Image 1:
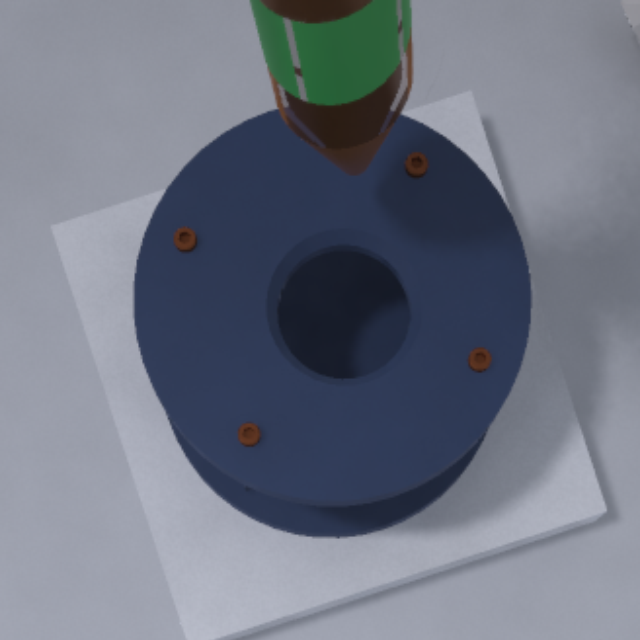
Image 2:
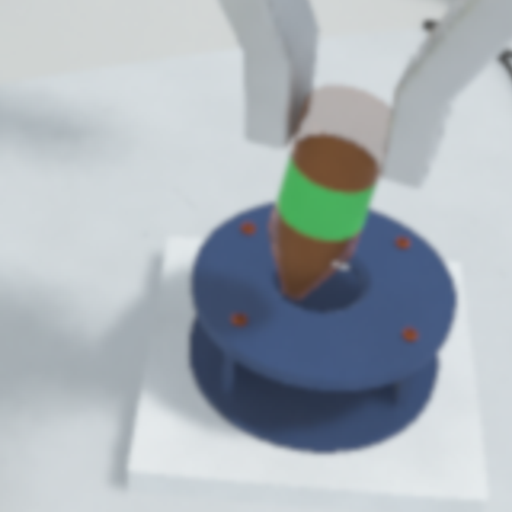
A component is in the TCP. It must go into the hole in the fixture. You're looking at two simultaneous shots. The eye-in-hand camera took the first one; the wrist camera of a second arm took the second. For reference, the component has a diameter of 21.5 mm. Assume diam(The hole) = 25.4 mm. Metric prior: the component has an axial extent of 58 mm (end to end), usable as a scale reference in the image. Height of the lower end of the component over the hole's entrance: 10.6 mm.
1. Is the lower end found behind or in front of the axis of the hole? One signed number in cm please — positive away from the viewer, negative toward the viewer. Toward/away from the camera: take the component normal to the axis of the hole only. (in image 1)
2.04

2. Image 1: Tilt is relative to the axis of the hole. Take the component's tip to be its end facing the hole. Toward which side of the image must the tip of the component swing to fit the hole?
Left

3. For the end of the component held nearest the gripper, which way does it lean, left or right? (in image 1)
left

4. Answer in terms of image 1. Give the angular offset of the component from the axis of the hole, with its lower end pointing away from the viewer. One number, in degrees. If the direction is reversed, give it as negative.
1
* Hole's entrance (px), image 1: [344, 307]
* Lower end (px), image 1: [354, 160]
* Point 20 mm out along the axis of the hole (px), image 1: [348, 246]
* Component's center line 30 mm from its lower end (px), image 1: [334, 22]
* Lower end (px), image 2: [293, 291]
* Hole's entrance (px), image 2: [319, 276]
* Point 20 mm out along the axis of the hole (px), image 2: [327, 220]
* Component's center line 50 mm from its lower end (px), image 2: [342, 140]
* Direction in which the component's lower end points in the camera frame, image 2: [-0.16, 0.67, 0.73]
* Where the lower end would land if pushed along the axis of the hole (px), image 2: [289, 321]
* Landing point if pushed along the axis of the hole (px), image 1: [352, 197]
